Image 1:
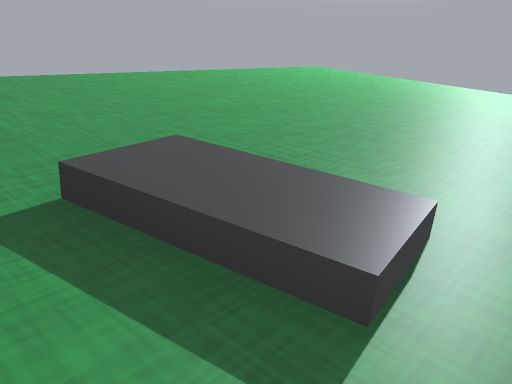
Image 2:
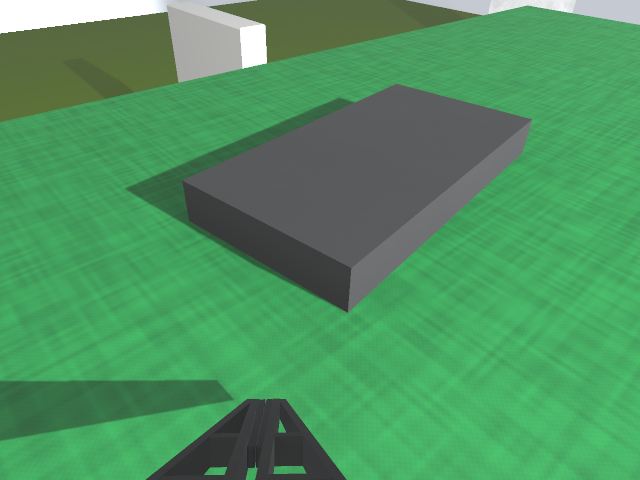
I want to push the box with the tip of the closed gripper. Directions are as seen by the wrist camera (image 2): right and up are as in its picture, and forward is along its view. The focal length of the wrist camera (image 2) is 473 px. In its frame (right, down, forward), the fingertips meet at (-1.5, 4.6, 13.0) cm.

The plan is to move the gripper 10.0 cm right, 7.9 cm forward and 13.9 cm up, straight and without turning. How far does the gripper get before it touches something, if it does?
All the way

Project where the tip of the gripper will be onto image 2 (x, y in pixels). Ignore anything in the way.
(511, 30)

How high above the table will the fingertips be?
7.8 cm

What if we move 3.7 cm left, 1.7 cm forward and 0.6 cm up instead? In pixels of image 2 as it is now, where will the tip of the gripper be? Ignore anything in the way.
(154, 368)

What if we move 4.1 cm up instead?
(266, 259)
